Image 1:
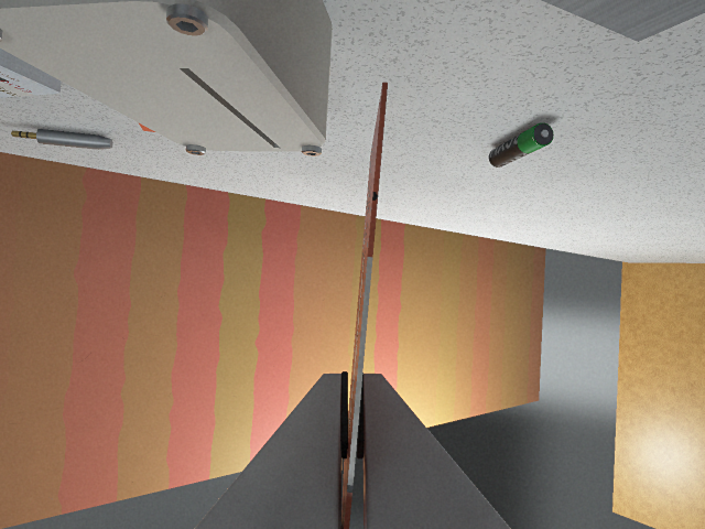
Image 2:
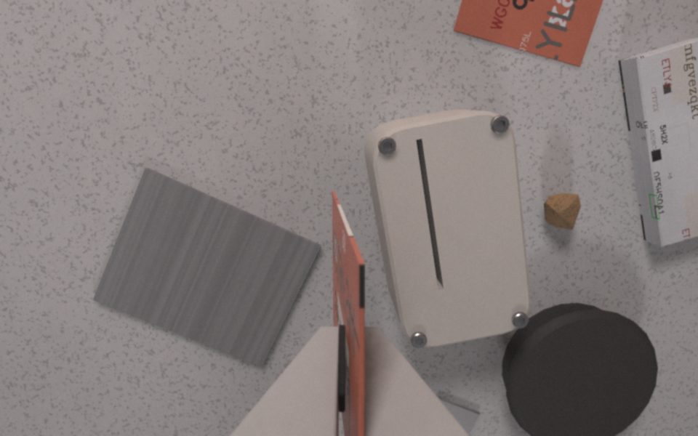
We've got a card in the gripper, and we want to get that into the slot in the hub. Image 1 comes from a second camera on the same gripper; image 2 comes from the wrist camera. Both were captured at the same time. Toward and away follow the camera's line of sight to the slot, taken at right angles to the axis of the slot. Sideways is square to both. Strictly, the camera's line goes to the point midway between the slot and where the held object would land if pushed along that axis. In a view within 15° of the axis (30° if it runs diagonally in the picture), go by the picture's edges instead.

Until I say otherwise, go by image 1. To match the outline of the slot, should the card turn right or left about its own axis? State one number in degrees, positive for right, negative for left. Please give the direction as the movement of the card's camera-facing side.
-11
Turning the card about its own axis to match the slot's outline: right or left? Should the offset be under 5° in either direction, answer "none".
Left
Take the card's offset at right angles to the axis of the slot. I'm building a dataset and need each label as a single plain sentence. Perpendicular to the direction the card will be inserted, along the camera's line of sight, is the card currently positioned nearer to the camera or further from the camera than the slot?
It is positioned nearer to the camera.
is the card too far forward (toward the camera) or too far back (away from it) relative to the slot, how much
too far forward, 20.3 mm
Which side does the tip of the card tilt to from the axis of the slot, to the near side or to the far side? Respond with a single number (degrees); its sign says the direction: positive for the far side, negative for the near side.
-3
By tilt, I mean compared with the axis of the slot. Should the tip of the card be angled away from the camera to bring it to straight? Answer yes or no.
yes
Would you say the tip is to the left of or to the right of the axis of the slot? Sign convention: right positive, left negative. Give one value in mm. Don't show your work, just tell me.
31.8
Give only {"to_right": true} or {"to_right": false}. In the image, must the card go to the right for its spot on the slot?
{"to_right": false}
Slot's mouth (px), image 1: (241, 117)
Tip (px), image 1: (377, 126)
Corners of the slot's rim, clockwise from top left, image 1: (180, 69), (189, 69), (280, 147), (274, 147)
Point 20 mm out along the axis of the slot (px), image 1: (236, 195)
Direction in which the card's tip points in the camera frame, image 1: [0.09, -1.00, -0.02]
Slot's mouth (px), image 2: (430, 217)
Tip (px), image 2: (334, 269)
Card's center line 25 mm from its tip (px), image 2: (338, 294)
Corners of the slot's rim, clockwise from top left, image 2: (416, 140), (422, 139), (443, 287), (438, 289)
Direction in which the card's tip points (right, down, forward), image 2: [-0.09, -0.19, 0.98]
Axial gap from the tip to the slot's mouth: 5.9 mm
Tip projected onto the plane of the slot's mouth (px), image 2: (333, 263)
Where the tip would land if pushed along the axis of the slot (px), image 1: (378, 100)
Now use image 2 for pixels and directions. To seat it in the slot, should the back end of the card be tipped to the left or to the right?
left
